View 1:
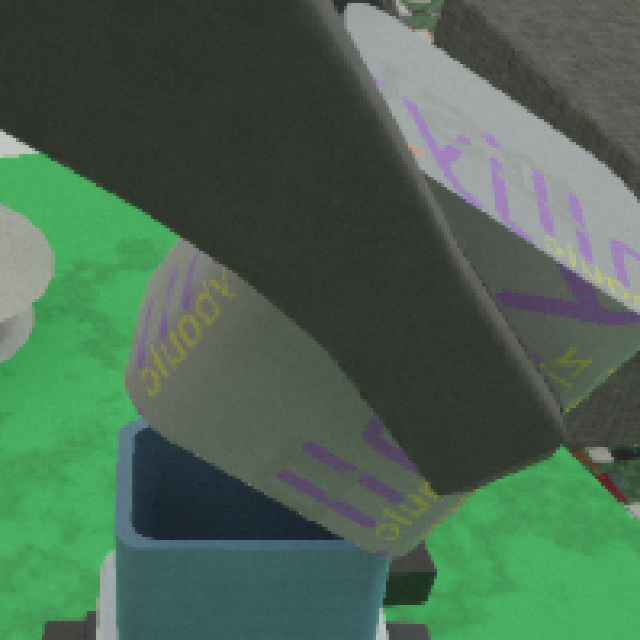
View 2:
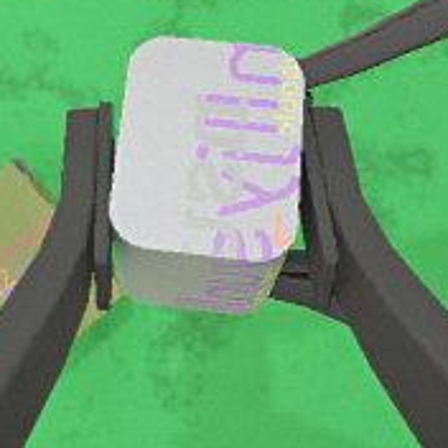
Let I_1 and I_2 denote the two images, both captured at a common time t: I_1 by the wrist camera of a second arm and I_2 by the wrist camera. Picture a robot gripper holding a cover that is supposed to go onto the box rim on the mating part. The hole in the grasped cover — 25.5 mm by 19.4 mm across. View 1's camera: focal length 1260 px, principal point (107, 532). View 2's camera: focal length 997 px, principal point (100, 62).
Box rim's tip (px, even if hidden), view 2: (200, 215)
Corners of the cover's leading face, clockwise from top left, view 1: (151, 258), (408, 412), (412, 579), (112, 411)
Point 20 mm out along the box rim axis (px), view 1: (263, 288)
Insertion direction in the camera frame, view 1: [0.02, 0.73, 0.68]

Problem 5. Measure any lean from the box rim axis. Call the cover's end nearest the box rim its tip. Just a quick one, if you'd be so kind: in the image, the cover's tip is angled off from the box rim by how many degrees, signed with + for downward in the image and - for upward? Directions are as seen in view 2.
+31°

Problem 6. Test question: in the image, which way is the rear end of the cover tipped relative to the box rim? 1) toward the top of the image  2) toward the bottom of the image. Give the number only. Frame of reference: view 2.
1

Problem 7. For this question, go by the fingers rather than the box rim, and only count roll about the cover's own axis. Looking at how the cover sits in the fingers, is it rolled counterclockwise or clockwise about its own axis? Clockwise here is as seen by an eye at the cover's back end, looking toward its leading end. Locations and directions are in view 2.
Clockwise
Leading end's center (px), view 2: (198, 214)
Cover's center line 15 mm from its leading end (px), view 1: (386, 290)
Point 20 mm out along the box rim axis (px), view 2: (200, 247)
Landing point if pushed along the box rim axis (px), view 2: (199, 203)
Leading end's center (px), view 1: (276, 412)

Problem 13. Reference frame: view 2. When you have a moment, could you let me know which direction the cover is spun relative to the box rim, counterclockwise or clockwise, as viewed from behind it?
Clockwise

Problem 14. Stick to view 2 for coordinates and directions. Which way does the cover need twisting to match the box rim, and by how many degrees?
Counterclockwise, 7°
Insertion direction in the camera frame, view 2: [0.10, -0.07, 0.99]
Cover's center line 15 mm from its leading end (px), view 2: (203, 180)

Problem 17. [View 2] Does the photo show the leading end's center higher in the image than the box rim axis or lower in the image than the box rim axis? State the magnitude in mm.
Higher, 2 mm

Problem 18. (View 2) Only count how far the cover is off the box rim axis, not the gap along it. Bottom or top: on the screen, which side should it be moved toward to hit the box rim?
bottom
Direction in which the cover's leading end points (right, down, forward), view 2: [0.04, 0.45, 0.89]
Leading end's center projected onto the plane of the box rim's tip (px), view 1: (270, 478)
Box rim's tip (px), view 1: (250, 479)
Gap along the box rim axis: 8 mm
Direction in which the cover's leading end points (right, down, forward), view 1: [-0.49, 0.58, 0.65]
